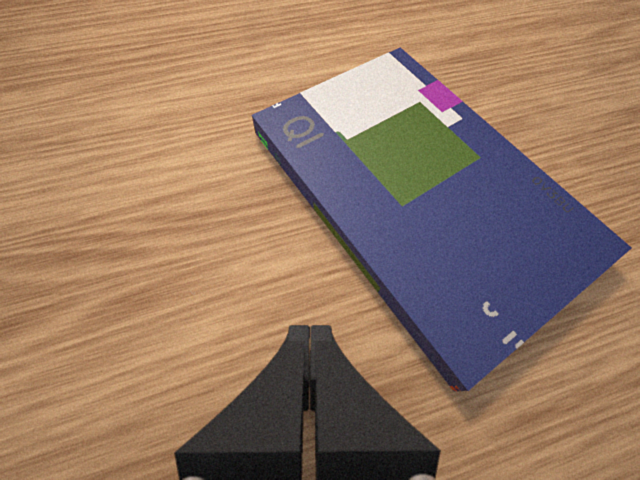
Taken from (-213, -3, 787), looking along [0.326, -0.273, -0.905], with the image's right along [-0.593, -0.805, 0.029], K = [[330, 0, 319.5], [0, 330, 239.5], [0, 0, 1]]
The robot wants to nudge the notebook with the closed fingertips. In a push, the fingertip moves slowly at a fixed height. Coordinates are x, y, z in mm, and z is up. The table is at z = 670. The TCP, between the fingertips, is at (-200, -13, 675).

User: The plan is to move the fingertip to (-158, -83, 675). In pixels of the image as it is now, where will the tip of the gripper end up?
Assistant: (386, 157)

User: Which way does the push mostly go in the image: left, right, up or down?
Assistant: up

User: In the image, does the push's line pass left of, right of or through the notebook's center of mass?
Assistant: Left of it

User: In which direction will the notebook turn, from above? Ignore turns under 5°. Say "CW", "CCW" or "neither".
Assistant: CW
